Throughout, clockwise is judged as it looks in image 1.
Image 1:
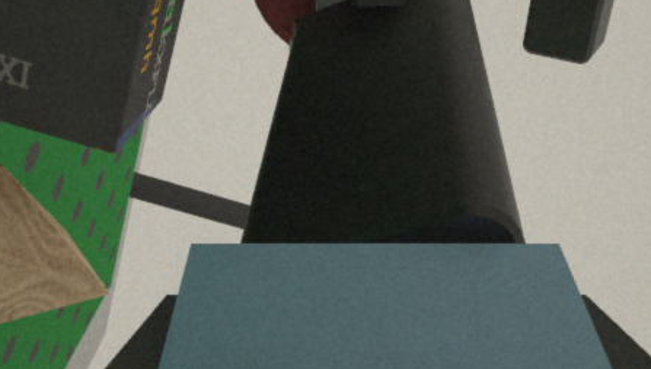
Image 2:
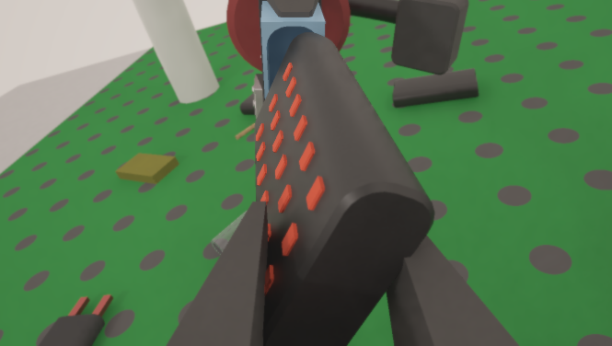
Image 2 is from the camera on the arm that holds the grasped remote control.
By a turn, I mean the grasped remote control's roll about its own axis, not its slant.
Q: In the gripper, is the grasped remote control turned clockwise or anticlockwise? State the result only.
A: anticlockwise
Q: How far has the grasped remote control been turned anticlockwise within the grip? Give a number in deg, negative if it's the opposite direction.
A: +24.4
